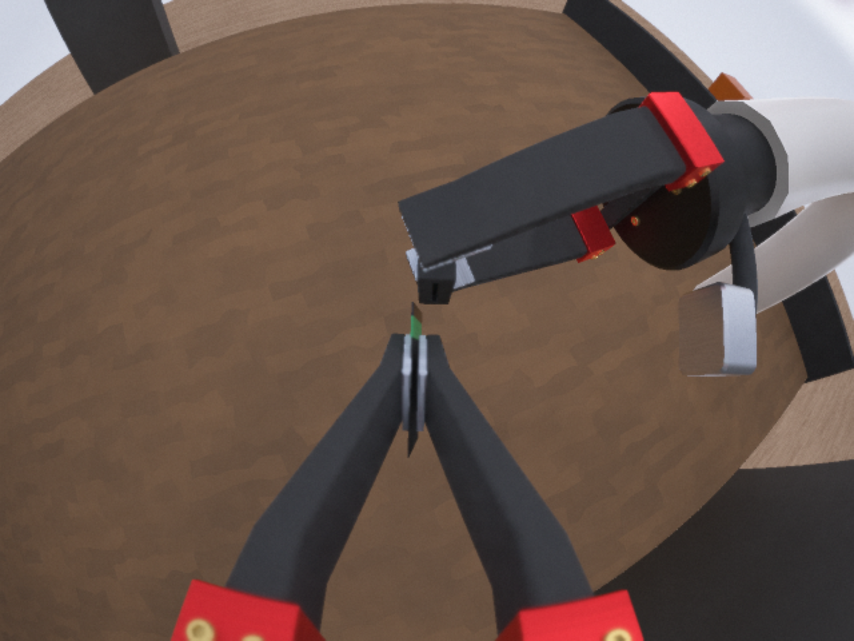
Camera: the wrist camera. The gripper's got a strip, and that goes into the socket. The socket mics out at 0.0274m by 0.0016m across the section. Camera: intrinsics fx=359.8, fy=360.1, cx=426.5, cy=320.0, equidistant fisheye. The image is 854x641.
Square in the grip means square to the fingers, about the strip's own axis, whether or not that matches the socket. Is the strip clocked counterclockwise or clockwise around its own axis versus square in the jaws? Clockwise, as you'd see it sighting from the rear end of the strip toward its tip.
Counterclockwise
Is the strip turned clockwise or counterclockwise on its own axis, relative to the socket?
Counterclockwise
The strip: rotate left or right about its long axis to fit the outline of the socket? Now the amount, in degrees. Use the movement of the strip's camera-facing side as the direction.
5° right
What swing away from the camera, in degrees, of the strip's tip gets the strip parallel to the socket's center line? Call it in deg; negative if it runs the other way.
+3
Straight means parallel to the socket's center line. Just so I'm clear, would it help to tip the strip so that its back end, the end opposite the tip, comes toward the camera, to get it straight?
Yes
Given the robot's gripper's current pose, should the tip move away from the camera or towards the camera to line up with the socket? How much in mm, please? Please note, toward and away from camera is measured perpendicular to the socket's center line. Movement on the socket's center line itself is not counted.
6 mm away
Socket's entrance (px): (435, 293)
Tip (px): (417, 308)
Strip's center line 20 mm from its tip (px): (415, 370)
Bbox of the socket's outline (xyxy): [431, 283, 438, 302]
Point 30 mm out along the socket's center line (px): (432, 382)
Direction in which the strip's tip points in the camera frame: [0.03, -0.99, 0.10]
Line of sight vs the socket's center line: 77°
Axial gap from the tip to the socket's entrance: 6 mm
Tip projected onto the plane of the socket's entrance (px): (418, 289)
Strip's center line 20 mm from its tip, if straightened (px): (415, 370)
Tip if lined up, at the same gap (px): (434, 311)
